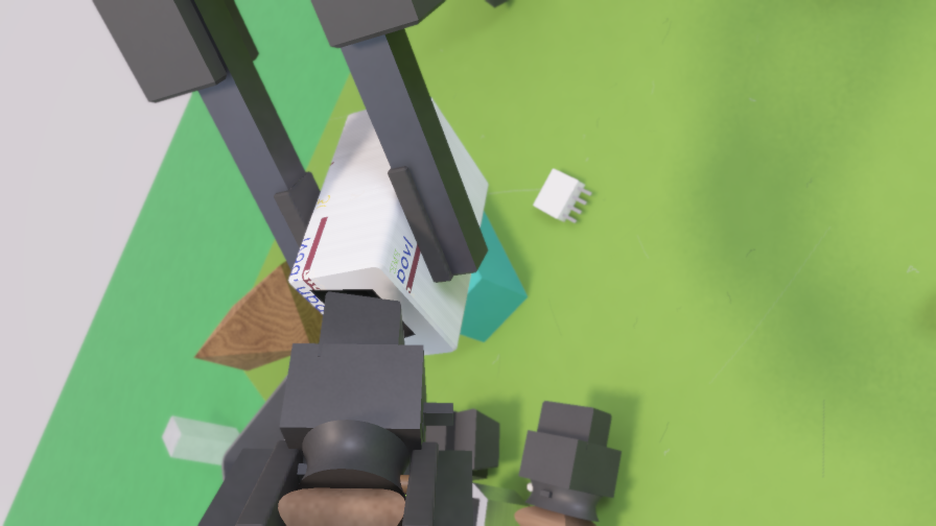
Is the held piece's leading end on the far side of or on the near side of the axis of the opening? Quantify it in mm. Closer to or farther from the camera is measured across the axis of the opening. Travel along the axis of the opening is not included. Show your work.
Tip at [368, 323], opening at [367, 316]
Gap along the axis ≈ 7.8 mm
Pushed straight in, it lands at [376, 296]
Its miss has a component of 22.0 px to the near side
Scale that way ≈ 2.1 px/mm
Offset = 22.0 / 2.1 = 10.5 mm
So: 10.5 mm to the near side

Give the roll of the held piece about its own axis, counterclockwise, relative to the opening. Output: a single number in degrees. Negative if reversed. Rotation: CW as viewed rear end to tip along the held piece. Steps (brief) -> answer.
Across its tip, its midline runs from [336, 323] to [401, 324]
Matched to the opening, that would run from [341, 331] to [397, 315]
So it's rolled about 28° clockwise
So: -28

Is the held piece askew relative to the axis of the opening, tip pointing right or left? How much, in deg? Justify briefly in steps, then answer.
Tip at [368, 323]
30 mm back along its center line: [357, 444]
If it were straight, that would be at [336, 442]
The difference has a component of 21.3 px right
At about 4.74 px/mm, that's 21.3 / 4.74 = 4.5 mm
Its rear end leans asin(4.5 / 30) = 9° that way, so its tip points left
So: 9° left

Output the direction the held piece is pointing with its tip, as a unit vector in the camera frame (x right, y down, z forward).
[0.01, -0.81, 0.58]

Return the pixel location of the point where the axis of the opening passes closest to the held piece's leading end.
[360, 343]
